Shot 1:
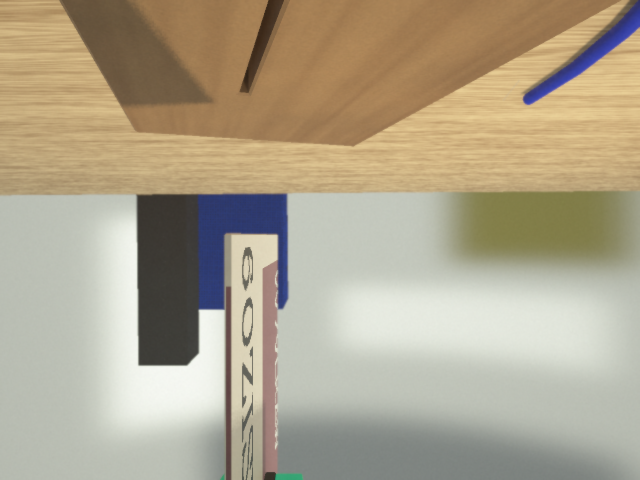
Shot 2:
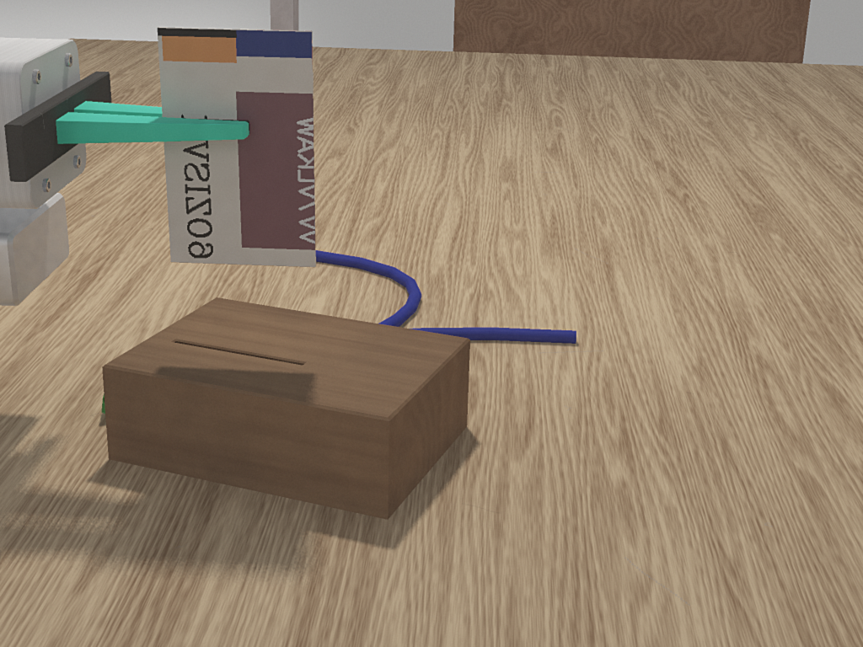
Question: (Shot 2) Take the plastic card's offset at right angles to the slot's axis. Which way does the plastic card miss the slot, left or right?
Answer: right

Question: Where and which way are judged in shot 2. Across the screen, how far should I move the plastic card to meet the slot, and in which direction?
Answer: 3.0 mm to the left

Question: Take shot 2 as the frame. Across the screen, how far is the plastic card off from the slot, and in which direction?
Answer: 3.0 mm to the right

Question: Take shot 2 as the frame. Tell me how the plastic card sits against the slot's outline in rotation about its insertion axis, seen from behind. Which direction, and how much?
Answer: Counterclockwise, 18 degrees

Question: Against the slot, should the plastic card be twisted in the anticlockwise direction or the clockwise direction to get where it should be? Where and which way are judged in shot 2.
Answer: clockwise

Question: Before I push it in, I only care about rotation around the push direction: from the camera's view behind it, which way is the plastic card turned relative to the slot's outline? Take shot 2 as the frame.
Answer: Counterclockwise

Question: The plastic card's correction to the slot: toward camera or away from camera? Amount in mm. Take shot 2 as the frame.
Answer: Away from camera, 1.7 mm.

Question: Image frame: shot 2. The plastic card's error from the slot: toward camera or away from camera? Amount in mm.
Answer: Toward camera, 1.7 mm.

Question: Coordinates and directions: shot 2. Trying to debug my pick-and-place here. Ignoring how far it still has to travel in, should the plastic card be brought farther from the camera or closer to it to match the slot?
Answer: Farther
